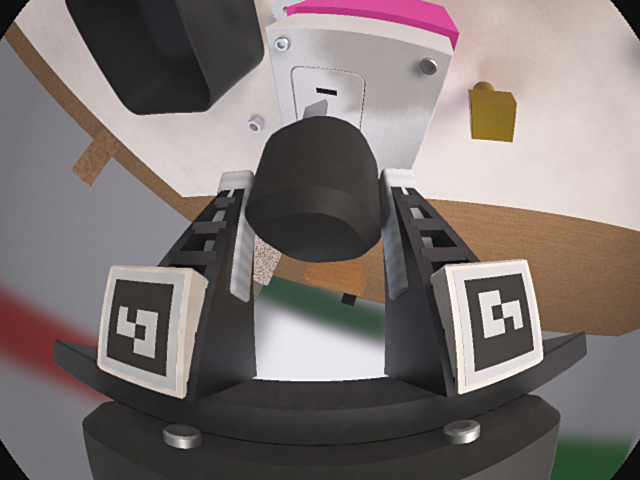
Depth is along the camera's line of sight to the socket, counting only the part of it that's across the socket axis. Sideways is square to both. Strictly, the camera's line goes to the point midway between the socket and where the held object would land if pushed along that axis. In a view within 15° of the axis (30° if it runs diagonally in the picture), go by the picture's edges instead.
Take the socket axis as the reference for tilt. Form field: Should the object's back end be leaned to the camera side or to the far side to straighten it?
The back end should be leaned 8° to the far side.
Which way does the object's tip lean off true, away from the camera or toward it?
Away
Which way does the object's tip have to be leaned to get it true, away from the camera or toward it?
Toward
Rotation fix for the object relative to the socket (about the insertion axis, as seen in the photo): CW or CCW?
CW
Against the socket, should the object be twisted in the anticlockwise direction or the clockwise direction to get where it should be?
clockwise
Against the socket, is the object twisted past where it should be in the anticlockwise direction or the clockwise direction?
anticlockwise
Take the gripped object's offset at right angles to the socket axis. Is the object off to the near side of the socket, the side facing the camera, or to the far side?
near
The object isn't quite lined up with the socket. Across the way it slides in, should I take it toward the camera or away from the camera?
away
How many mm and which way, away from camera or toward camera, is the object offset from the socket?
3.7 mm toward the camera.
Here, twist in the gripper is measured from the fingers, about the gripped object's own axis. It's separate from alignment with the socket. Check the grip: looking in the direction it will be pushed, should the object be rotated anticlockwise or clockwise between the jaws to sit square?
It should be rotated clockwise between the jaws.
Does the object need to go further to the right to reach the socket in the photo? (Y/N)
N
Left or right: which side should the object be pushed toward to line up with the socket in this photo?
left
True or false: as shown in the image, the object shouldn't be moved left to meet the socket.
False
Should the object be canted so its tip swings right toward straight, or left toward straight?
Right
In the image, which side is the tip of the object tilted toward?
Left
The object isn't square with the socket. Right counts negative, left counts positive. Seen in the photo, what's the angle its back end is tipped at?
-13°
